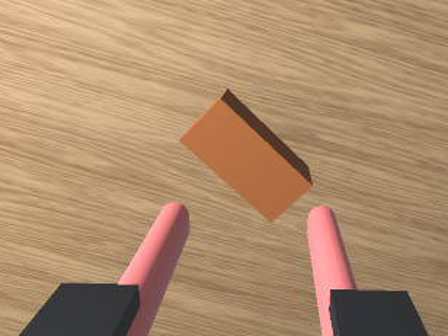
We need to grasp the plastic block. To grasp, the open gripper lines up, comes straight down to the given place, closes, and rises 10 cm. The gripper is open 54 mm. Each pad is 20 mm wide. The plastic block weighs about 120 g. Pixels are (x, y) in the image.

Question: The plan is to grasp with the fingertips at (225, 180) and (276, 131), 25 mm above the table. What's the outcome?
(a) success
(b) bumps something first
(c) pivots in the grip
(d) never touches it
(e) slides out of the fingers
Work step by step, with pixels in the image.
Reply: Way in: clear.
The fingers overlap it by 12 mm from their tips.
Width at the pads: 41 mm
Once gripped, the pads press on it head-on.
Weight: about 120 g
Center of mass: (248, 154), 1 mm horizontally from the middle of where it's gripped
The pads can hold that.
Answer: a
